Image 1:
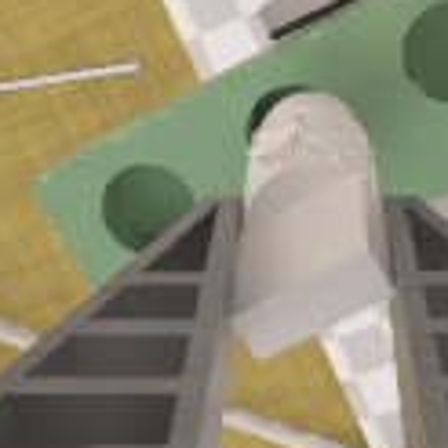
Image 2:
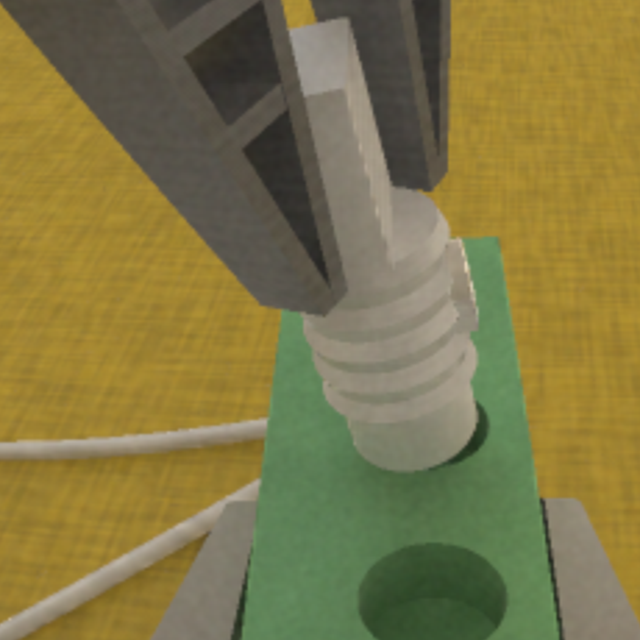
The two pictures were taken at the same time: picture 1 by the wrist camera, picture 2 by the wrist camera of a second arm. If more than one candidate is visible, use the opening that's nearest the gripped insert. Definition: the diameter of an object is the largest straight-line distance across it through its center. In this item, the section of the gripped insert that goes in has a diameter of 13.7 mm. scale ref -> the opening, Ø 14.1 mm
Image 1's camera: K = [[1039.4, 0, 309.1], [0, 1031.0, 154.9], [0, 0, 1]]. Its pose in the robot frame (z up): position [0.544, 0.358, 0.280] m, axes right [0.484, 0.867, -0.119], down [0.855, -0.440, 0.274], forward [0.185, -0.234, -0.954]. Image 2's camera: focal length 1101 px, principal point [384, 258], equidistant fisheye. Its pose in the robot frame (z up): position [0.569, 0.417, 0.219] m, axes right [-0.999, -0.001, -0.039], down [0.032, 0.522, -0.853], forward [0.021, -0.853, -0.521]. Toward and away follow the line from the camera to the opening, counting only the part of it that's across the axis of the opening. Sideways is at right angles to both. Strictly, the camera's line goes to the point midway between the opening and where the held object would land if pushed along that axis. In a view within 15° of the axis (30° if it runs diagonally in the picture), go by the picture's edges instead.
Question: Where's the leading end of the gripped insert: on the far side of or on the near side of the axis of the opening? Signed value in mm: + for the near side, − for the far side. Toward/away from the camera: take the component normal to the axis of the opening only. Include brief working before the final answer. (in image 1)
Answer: Image 1: leading end at [311, 136], opening at [296, 134]
Image 2: leading end at [415, 428], opening at [425, 425]
Let g be the gap along the axis, d the offset away from image 1's camera, and s the offset to the right in image 1
s ≈ 2.1 mm
In image 1 it looks -0.6 mm out along the axis: 0.27 g + 0.96 d - 0.03 s = -0.6
In image 2 it looks -0.4 mm out along the axis: 0.75 g + 0.51 d - 0.42 s = -0.4
Solving: g = 1.3 mm, d = -0.9 mm
Answer: +0.9
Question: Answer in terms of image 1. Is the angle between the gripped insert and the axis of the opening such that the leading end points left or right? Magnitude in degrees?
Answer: 8° left
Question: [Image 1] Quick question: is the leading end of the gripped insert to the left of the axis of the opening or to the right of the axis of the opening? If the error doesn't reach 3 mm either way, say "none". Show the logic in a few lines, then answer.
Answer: Leading end at [311, 136], opening at [296, 134]
Gap along the axis ≈ 1.3 mm
Pushed straight in, it lands at [312, 133]
Its miss has a component of 14.8 px right
Scale that way ≈ 7.16 px/mm
Offset = 14.8 / 7.16 = 2.1 mm
Answer: none
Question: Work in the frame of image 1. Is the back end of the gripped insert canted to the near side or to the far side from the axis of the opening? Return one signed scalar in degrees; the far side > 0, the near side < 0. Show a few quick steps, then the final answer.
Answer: Leading end at [311, 136]
30 mm back along its center line: [311, 239]
If it were straight, that would be at [285, 202]
The difference has a component of 26.3 px to the far side
At about 8.43 px/mm, that's 26.3 / 8.43 = 3.1 mm
Its back end leans asin(3.1 / 30) = 6° that way, so its leading end points to the near side
Answer: +6
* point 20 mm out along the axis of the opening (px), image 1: [277, 173]
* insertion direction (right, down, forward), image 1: [0.10, -0.26, 0.96]
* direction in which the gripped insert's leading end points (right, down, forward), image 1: [0.00, -0.41, 0.91]
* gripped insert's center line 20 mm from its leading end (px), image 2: [374, 279]
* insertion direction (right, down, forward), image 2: [0.04, 0.84, 0.54]
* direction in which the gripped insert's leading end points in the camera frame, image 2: [0.22, 0.81, 0.54]
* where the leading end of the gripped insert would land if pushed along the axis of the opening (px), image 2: [416, 437]
